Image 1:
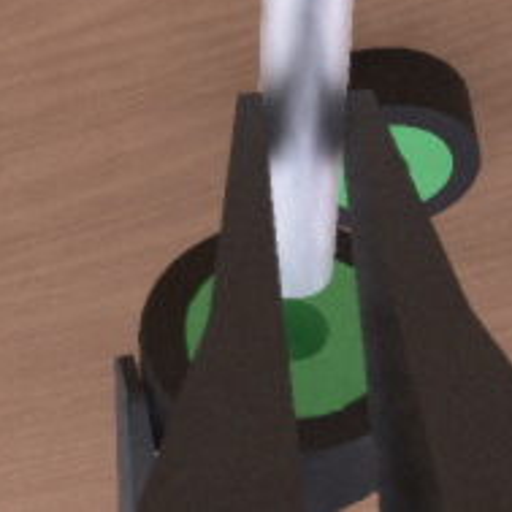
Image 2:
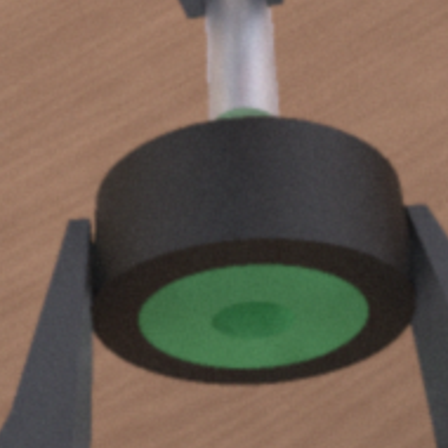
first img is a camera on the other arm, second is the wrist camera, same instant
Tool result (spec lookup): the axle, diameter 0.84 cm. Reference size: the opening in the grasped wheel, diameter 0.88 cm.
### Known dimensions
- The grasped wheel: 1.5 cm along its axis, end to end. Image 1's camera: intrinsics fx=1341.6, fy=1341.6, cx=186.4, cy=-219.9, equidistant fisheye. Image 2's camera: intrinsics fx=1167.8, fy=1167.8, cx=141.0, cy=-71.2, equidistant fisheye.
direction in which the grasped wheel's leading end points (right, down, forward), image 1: [0.00, -0.85, -0.53]
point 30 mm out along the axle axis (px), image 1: (283, 426)

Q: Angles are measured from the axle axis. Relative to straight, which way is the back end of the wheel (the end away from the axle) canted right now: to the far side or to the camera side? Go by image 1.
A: Far side

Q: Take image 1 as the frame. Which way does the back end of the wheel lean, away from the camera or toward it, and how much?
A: Away from the camera, 5 degrees.
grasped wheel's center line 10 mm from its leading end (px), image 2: (251, 280)
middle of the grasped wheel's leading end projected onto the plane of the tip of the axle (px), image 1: (293, 268)
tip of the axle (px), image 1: (293, 269)
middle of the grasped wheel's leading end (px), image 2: (248, 202)
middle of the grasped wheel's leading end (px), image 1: (290, 329)
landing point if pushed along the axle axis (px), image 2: (245, 131)
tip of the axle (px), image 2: (244, 131)
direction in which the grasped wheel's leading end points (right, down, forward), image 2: [0.02, -0.69, 0.72]

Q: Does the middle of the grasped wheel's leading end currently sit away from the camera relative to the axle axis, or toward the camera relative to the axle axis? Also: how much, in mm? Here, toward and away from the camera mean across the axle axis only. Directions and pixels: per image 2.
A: away, 0.1 mm
